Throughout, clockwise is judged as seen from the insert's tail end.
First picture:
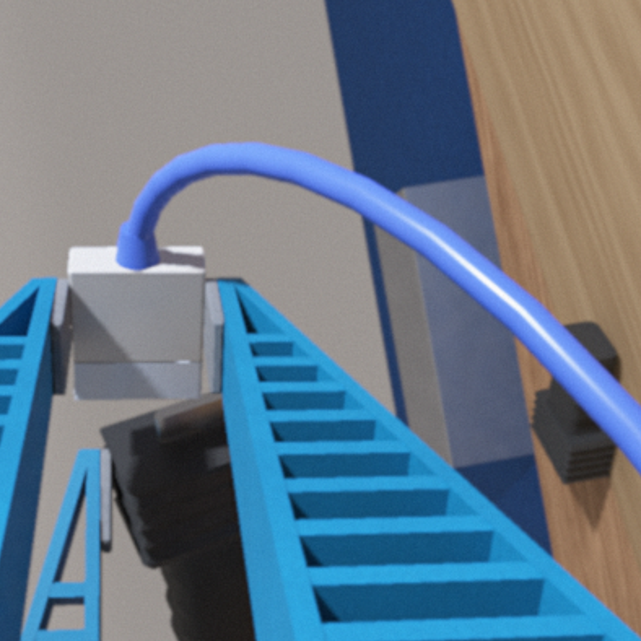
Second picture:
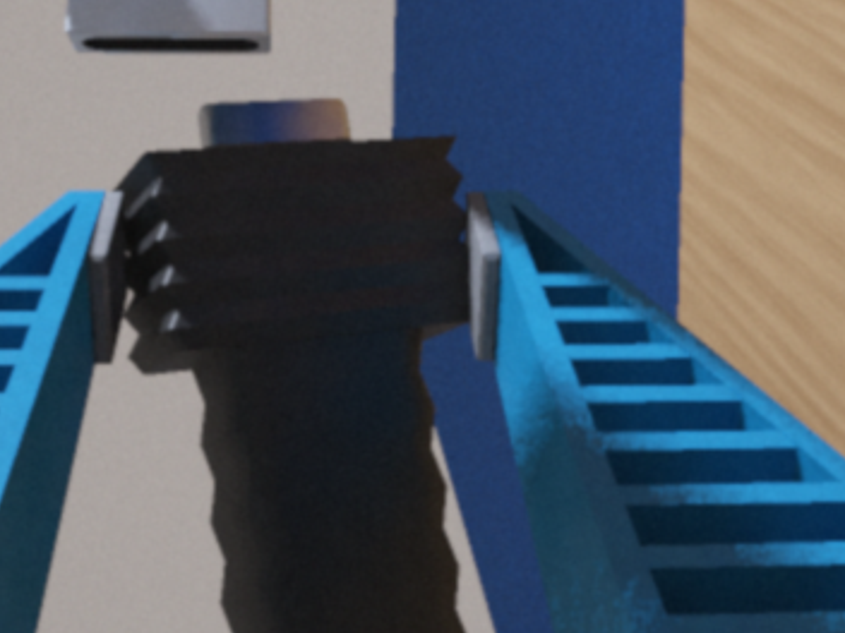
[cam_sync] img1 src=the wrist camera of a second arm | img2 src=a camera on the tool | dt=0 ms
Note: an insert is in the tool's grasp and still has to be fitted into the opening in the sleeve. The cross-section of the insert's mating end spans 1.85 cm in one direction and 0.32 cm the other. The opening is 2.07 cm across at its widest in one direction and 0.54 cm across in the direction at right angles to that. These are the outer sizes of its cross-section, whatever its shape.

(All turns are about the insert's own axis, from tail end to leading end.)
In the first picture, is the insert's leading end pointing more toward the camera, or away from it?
toward
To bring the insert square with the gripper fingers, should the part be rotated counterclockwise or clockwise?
counterclockwise
